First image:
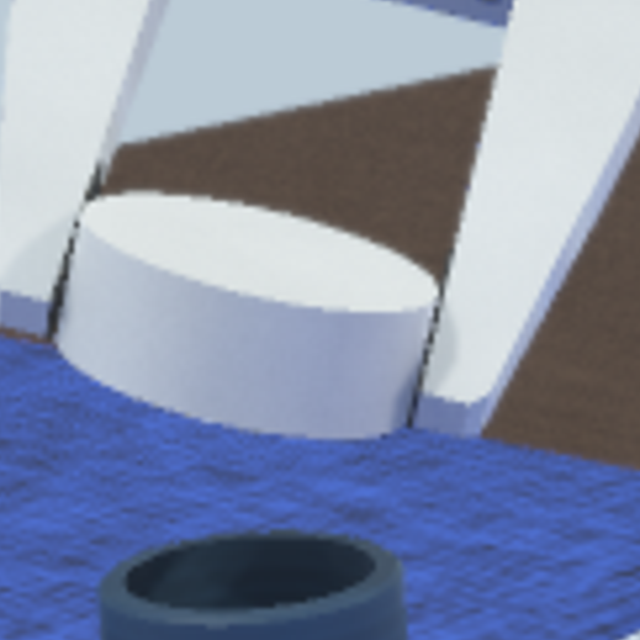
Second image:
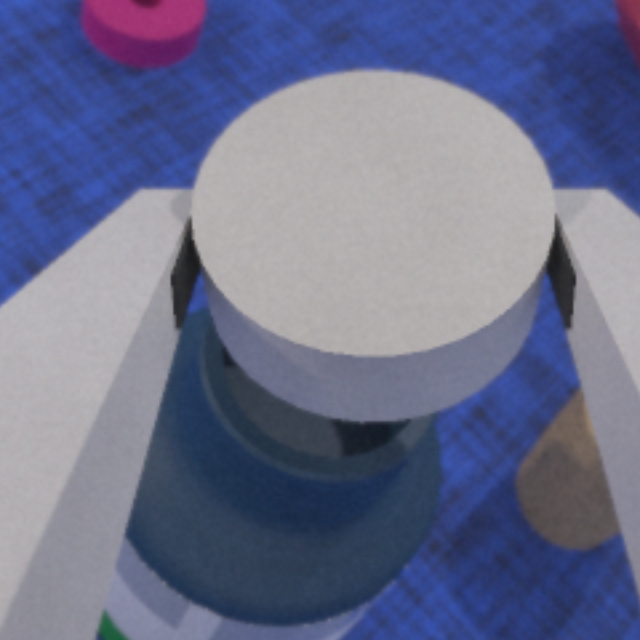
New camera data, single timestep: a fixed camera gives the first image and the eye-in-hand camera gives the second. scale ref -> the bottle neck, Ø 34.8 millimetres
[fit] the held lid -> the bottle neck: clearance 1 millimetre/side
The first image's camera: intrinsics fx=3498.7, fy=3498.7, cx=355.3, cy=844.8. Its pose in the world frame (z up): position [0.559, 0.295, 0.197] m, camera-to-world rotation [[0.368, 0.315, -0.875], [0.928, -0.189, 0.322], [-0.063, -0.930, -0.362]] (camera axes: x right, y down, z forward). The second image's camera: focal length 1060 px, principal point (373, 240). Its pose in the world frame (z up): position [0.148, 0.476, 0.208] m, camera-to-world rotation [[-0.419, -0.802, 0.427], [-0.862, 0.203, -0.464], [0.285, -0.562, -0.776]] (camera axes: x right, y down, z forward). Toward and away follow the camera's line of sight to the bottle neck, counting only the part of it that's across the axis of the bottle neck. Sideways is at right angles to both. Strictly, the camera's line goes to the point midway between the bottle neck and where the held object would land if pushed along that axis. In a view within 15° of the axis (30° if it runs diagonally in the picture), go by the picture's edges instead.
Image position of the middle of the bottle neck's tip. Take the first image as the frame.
(249, 572)
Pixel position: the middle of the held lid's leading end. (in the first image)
(233, 377)
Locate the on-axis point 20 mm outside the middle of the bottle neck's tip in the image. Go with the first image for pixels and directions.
(236, 399)
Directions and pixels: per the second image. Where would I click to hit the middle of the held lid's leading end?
(373, 274)
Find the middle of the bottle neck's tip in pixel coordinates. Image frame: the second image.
(325, 360)
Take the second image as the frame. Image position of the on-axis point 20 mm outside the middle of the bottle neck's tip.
(366, 282)
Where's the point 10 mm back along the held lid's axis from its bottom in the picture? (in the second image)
(373, 223)
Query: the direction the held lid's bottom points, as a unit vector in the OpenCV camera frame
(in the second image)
[0.00, 0.60, 0.80]
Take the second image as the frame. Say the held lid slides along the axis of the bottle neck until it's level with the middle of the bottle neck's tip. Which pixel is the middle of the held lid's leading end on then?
(326, 361)
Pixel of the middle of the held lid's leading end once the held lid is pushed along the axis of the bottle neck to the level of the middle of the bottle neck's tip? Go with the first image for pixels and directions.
(248, 571)
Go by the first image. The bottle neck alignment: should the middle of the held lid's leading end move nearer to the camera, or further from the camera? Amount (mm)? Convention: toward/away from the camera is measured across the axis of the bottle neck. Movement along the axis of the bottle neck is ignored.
0 mm
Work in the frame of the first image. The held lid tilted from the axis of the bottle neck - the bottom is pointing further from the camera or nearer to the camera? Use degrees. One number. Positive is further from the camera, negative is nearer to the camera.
3
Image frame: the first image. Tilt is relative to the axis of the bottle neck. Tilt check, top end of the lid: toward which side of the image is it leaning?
Right
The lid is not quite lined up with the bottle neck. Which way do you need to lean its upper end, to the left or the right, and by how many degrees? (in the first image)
To the left, 16°
